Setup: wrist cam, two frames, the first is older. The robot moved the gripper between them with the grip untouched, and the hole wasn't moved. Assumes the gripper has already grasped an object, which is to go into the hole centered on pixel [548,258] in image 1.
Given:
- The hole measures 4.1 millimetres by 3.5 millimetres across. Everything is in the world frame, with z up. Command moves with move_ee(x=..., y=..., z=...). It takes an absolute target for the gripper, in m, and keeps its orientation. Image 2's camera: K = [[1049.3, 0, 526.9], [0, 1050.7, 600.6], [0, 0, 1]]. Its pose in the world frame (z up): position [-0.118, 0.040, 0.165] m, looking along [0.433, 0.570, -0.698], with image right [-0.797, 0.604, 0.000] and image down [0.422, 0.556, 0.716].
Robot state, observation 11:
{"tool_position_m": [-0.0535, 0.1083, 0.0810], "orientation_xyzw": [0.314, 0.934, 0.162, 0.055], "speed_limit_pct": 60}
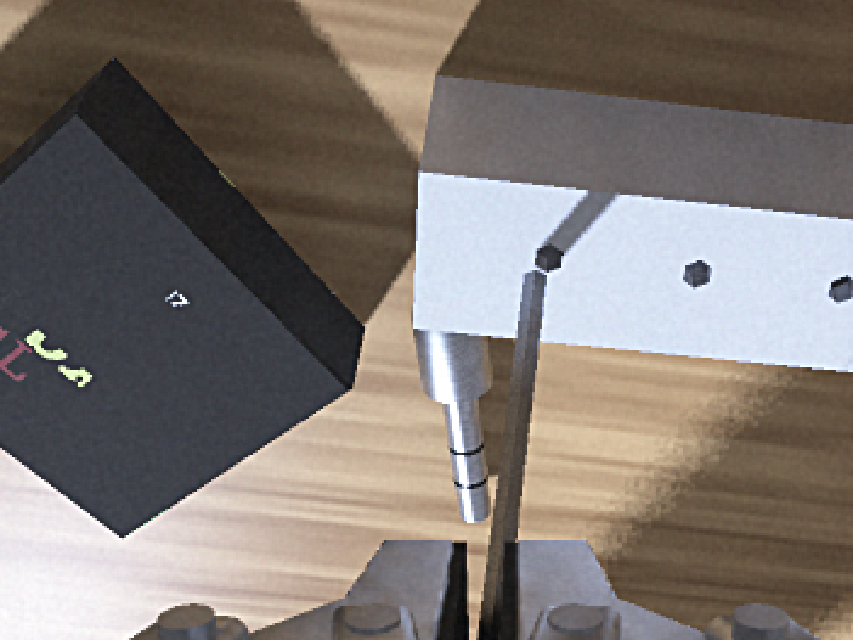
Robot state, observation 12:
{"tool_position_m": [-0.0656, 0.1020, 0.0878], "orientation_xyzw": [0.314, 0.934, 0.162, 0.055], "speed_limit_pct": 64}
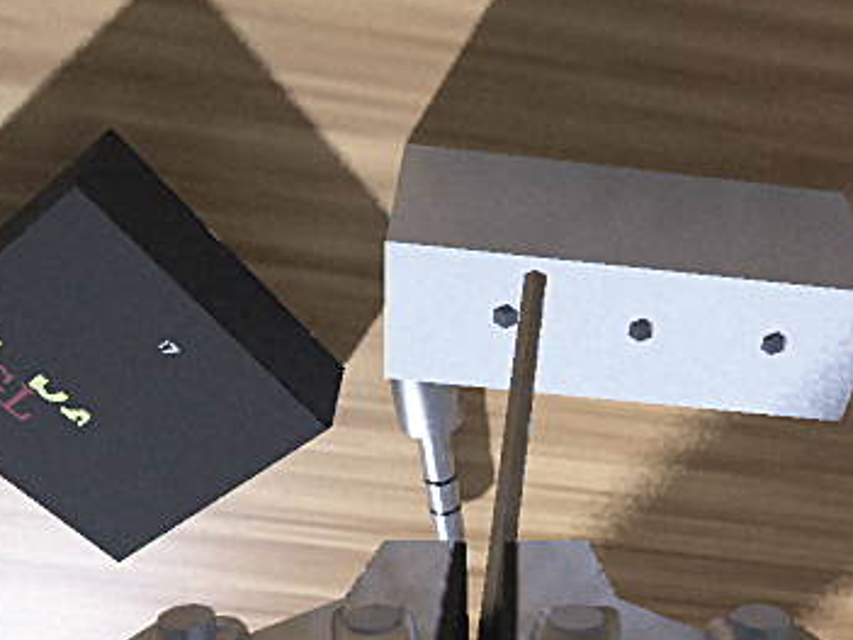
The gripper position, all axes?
[-0.0656, 0.1020, 0.0878]

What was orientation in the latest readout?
[0.314, 0.934, 0.162, 0.055]

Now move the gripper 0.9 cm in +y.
move_ee(x=-0.0656, y=0.1110, z=0.0878)

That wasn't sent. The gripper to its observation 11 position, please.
move_ee(x=-0.0535, y=0.1083, z=0.0810)
